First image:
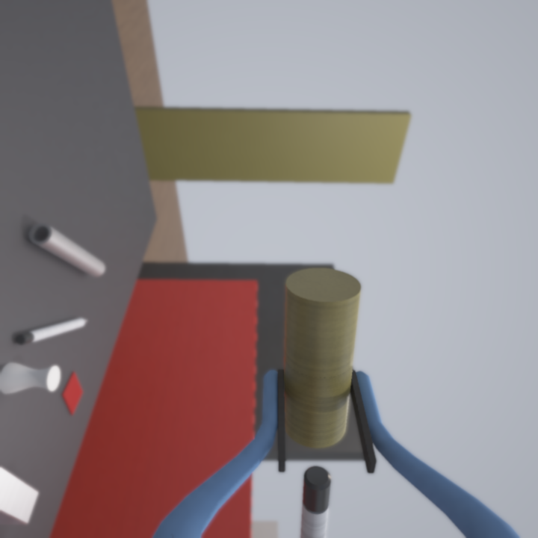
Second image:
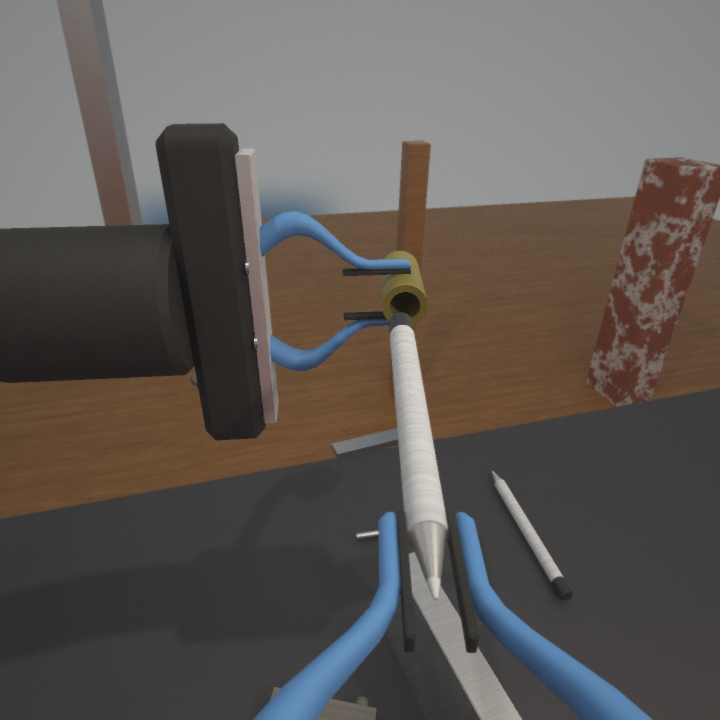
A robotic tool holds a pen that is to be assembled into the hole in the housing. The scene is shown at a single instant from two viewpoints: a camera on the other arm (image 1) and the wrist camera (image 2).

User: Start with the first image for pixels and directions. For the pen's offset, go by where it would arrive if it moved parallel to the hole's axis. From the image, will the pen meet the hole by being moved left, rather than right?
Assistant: Yes
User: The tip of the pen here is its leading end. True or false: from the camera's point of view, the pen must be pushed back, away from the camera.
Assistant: True
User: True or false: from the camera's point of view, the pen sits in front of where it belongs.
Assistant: True
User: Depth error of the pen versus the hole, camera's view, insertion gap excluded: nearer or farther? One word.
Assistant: nearer
